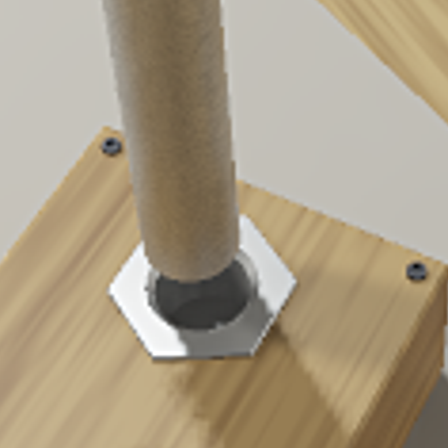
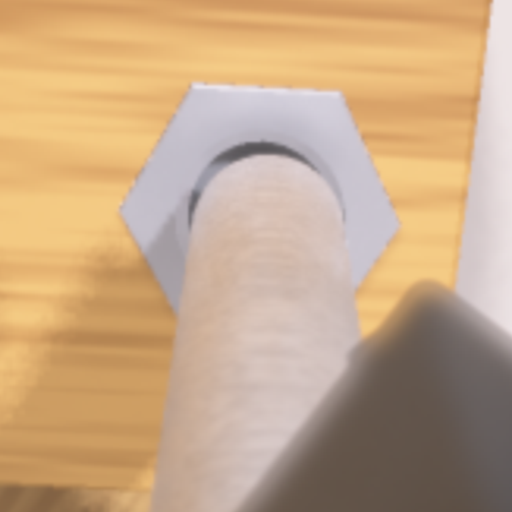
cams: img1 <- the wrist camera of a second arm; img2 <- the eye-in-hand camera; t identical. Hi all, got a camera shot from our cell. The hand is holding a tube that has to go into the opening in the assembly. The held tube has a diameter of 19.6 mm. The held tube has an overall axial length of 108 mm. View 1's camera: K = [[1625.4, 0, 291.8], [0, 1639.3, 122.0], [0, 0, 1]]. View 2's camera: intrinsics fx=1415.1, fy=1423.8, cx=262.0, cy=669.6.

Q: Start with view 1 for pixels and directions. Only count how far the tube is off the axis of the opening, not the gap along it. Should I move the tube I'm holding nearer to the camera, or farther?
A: I should move it nearer.
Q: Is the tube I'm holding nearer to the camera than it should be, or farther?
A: It's farther than it should be.
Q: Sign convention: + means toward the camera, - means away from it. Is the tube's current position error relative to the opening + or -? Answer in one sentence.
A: The error is -.
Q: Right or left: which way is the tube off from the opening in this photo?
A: It's off to the left.
